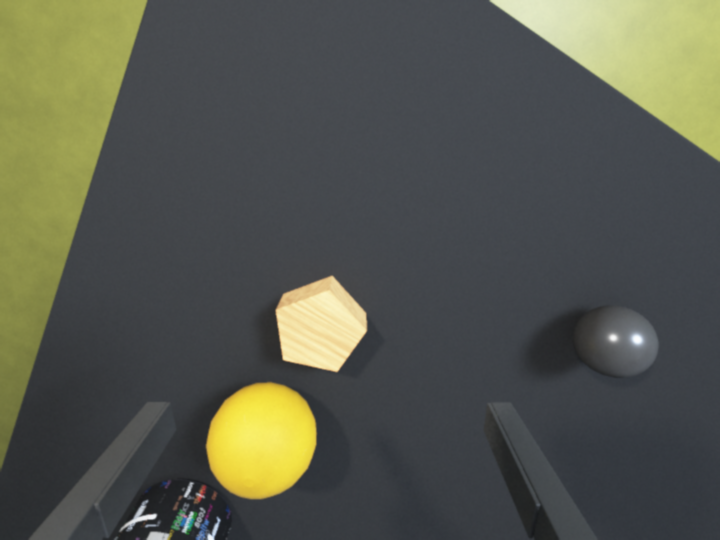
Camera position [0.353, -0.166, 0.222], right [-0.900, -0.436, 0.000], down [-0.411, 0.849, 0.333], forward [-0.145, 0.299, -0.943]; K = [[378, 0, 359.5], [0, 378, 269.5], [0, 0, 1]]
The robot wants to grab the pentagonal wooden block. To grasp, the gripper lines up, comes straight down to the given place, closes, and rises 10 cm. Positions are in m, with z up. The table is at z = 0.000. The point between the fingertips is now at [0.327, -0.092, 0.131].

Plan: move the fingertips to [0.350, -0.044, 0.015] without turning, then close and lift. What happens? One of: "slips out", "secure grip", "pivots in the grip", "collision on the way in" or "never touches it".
collision on the way in

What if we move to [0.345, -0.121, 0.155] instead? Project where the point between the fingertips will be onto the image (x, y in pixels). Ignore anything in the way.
[301, 361]

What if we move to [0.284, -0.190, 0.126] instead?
[651, 175]
